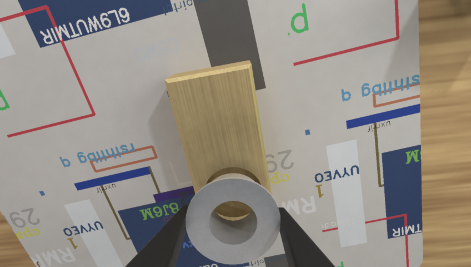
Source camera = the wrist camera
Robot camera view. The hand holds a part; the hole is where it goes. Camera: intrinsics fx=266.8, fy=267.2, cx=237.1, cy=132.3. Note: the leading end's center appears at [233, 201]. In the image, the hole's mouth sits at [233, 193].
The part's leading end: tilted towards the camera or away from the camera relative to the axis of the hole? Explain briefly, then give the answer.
Leading end at [233, 201]
20 mm back along its center line: [233, 221]
If it were straight, that would be at [232, 225]
The difference has a component of 4.3 px towards the camera
At about 1.74 px/mm, that's 4.3 / 1.74 = 2.5 mm
Its tail end leans asin(2.5 / 20) = 7° that way, so its leading end points away from the camera
Answer: Away
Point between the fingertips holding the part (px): [233, 212]
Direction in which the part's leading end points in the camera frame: [-0.01, -0.22, 0.98]
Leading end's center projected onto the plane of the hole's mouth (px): [233, 193]
